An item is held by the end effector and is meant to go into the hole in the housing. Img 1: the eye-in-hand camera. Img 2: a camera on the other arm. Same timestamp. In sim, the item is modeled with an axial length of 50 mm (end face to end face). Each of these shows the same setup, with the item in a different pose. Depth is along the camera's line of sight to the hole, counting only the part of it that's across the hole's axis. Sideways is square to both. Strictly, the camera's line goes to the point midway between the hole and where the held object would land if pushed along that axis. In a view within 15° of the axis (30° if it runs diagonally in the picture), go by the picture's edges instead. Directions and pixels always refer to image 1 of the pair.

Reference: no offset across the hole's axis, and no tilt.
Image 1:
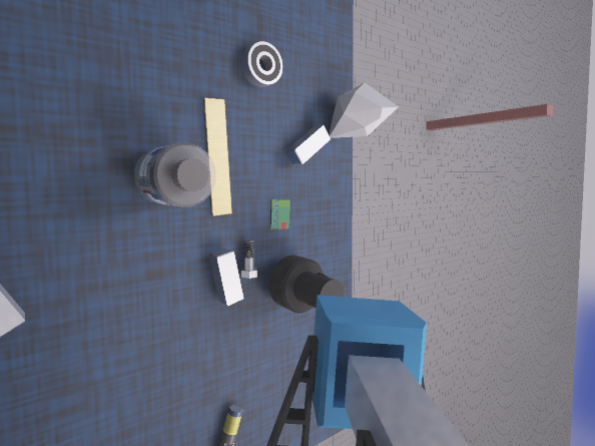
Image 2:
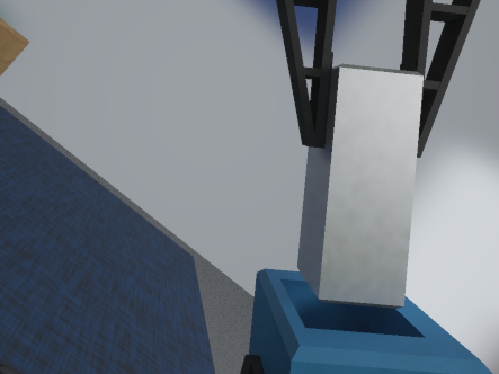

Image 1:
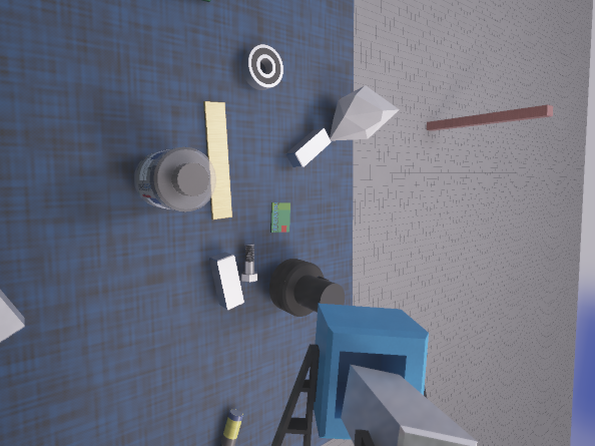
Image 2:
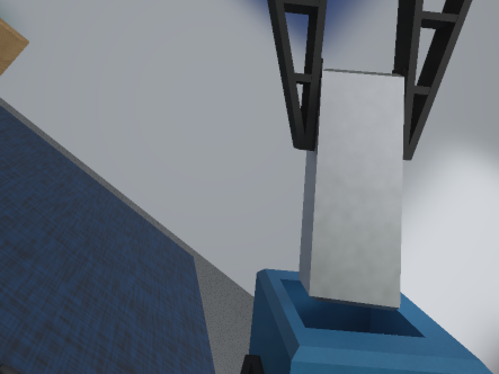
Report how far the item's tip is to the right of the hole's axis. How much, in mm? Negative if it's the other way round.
-2
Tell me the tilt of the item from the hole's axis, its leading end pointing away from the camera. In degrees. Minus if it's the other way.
7
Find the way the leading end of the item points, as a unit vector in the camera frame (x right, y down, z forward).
[-0.05, 0.14, 0.99]

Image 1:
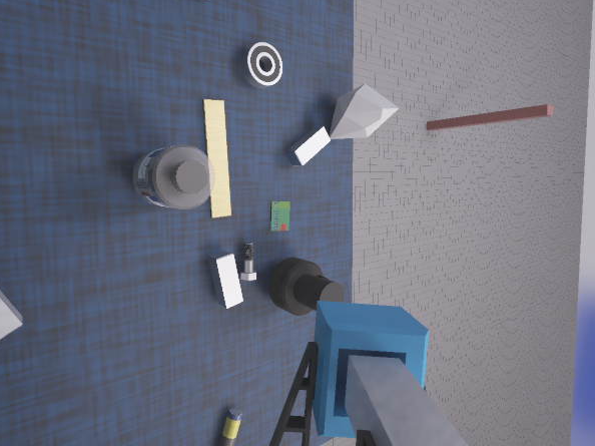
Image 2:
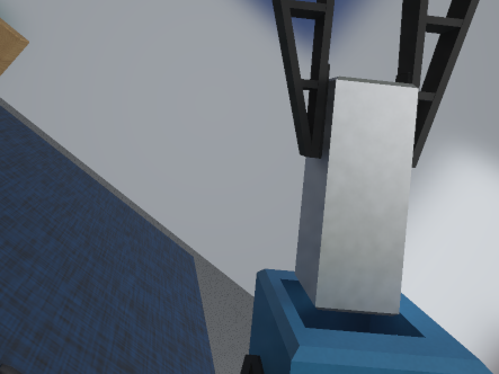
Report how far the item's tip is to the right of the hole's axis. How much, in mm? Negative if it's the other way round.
1
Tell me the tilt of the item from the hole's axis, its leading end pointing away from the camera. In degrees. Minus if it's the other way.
0
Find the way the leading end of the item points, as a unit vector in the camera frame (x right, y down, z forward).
[-0.03, -0.02, 1.00]
